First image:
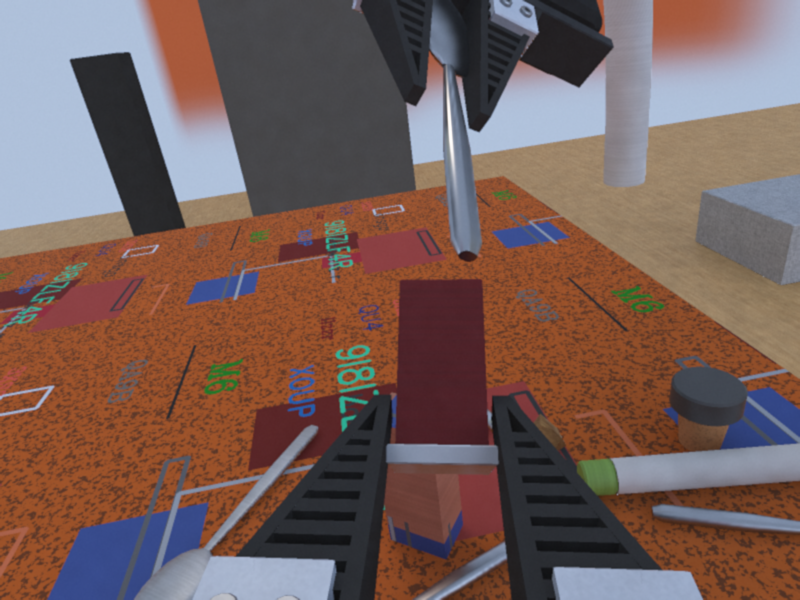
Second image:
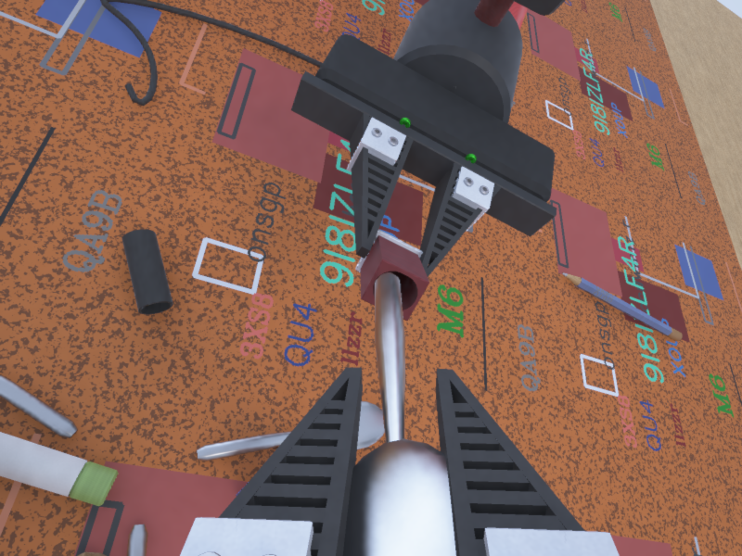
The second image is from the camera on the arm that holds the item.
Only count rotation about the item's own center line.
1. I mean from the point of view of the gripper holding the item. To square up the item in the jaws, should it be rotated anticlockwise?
no
